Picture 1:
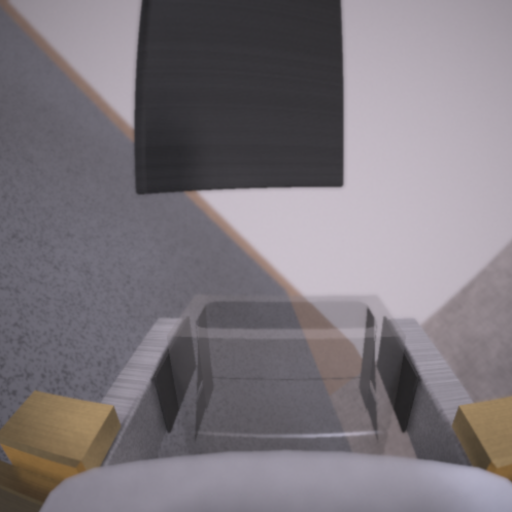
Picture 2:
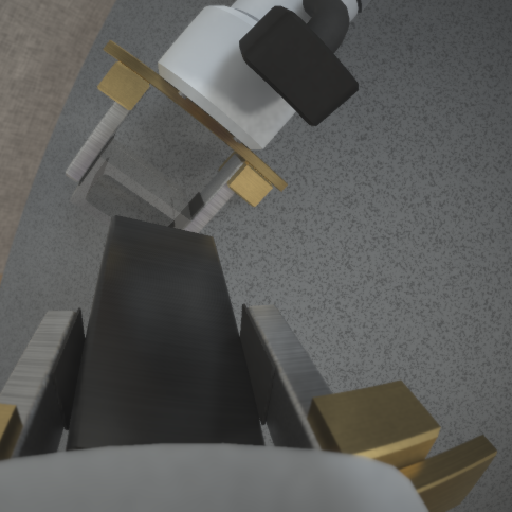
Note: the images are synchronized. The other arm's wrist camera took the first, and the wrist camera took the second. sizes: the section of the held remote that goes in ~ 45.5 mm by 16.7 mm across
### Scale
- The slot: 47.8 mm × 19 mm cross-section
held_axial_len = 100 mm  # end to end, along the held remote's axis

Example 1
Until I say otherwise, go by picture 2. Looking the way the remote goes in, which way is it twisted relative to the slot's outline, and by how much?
Counterclockwise, 24°
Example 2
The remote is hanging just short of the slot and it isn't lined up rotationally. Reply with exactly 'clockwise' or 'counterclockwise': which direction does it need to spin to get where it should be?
clockwise
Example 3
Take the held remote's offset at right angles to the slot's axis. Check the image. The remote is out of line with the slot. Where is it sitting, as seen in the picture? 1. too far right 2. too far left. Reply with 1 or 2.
1
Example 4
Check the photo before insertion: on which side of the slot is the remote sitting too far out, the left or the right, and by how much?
The right, 14.5 mm
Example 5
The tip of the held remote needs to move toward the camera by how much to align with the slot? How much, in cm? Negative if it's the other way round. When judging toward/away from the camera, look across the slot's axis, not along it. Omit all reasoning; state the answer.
-0.32
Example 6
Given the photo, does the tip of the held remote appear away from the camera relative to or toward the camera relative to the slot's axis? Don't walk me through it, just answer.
Toward
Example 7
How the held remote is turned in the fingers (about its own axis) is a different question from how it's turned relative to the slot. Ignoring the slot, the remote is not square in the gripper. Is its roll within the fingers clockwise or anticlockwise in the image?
Clockwise
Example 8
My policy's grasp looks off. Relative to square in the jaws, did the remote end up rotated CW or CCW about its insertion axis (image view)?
CW
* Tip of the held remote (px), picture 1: (240, 187)
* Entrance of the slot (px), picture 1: (286, 314)
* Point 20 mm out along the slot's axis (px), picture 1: (286, 242)
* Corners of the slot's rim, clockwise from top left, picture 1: (207, 300), (364, 300), (380, 327), (192, 327)
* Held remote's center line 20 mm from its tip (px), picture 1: (239, 98)
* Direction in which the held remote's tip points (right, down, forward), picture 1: [0.00, 0.97, 0.25]
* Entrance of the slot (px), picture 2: (130, 211)
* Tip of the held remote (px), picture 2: (160, 241)
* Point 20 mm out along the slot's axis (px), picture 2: (128, 229)
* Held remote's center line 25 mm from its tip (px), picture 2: (160, 276)
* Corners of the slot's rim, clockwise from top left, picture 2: (103, 171), (178, 223), (156, 247), (83, 199)
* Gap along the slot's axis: 3.47 cm
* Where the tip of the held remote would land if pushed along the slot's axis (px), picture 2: (159, 207)
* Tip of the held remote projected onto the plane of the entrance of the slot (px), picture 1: (244, 331)
